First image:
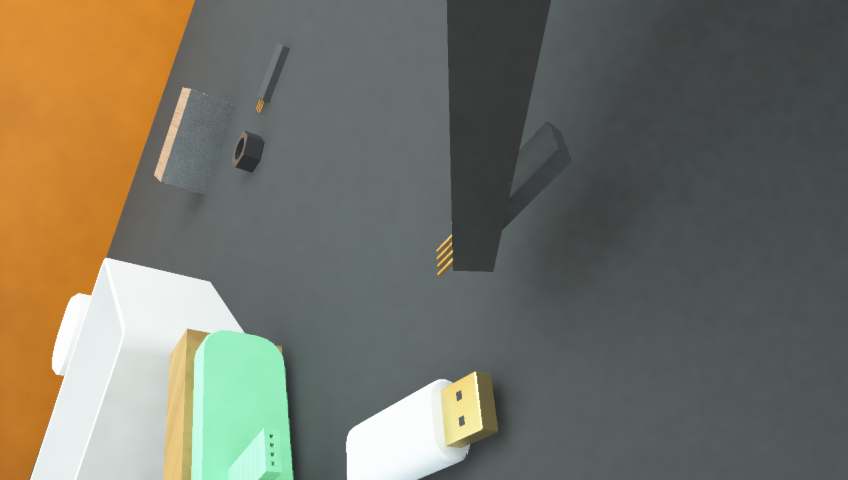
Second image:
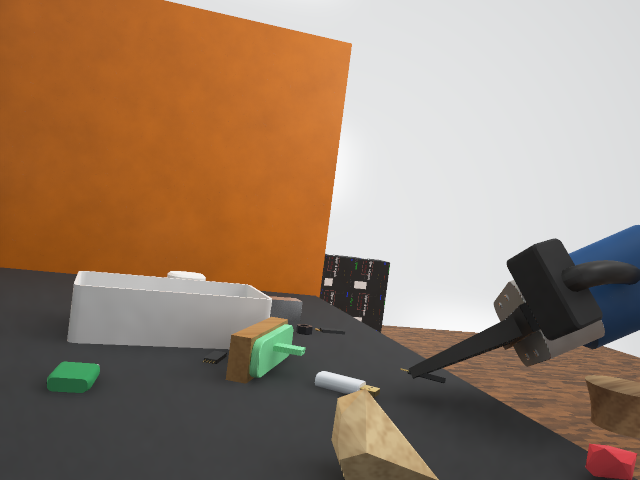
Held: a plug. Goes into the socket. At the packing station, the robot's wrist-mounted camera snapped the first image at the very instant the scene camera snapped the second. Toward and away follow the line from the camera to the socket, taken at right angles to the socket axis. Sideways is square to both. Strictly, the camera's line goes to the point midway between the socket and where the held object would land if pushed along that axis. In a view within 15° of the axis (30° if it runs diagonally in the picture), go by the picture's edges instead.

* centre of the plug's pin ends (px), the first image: (438, 263)
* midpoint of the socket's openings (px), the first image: (272, 449)
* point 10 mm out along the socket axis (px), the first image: (290, 430)
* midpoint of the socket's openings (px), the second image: (303, 351)
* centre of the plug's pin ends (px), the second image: (400, 368)
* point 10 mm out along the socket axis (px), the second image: (315, 353)
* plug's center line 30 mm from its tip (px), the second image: (439, 379)
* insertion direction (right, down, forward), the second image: [-0.97, -0.13, 0.21]
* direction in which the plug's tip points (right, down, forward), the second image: [-0.96, -0.23, 0.16]
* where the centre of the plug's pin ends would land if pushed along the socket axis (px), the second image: (303, 351)
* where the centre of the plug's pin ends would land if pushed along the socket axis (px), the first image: (272, 449)

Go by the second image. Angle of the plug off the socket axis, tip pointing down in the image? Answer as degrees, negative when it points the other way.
-5

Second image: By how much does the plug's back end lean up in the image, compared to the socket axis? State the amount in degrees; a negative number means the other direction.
-5

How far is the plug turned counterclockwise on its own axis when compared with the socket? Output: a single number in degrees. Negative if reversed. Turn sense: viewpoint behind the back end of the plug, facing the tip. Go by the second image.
-16

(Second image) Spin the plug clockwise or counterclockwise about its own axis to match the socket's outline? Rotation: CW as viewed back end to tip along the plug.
counterclockwise

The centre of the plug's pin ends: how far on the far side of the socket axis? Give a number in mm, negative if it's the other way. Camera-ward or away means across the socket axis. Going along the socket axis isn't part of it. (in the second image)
0.0

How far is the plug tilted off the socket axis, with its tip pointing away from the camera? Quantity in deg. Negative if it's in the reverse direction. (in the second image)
-4

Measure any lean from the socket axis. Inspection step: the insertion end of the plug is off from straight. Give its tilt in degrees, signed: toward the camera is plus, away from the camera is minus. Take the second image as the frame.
4°
